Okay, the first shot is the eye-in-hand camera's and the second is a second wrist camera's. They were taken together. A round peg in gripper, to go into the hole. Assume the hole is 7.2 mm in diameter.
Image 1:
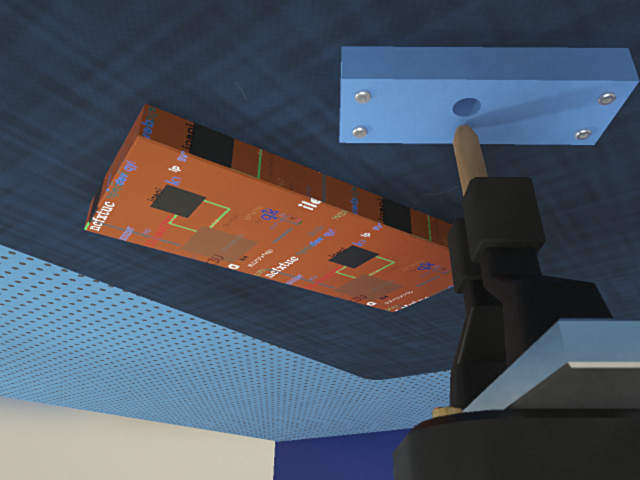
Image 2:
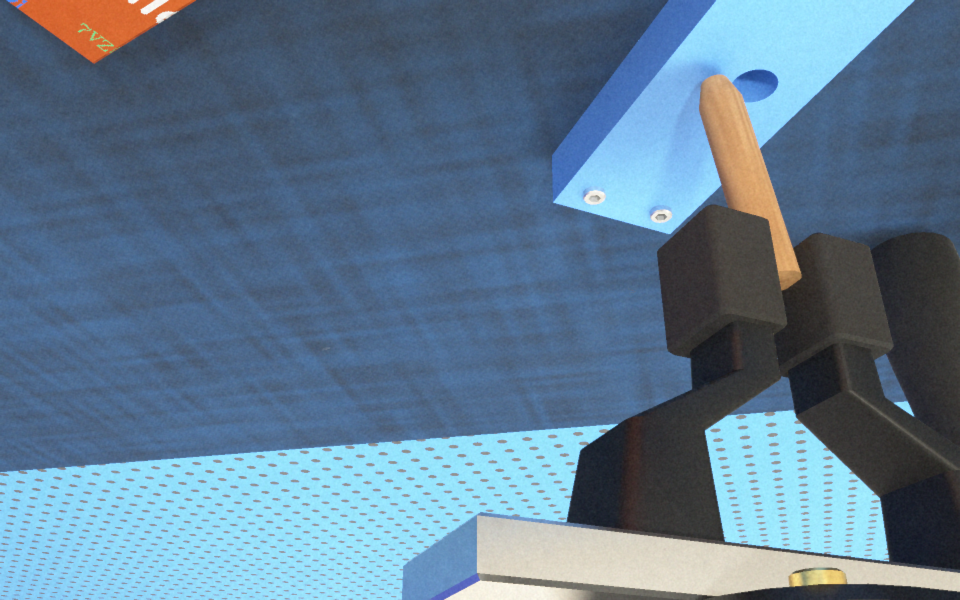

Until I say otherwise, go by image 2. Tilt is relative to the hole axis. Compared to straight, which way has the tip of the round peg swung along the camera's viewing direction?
Toward the camera
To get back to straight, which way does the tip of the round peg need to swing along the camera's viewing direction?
Away from the camera
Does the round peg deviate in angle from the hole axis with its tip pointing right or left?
left
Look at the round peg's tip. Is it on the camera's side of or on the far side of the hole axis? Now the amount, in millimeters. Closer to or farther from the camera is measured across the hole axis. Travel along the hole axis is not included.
camera's side, 4.4 mm
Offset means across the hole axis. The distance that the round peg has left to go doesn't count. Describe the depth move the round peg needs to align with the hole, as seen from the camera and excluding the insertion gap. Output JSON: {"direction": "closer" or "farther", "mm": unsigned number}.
{"direction": "farther", "mm": 4.4}
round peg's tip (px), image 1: (463,130)
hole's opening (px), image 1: (466,107)
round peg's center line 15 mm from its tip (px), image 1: (472,170)
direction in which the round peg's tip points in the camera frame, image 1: [0.01, -0.79, 0.61]
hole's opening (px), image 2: (754,86)
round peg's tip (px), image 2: (714,83)
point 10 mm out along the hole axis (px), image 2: (763,136)
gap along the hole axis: 1.7 mm
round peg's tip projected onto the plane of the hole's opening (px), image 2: (713,75)
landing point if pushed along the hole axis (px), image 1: (462,125)
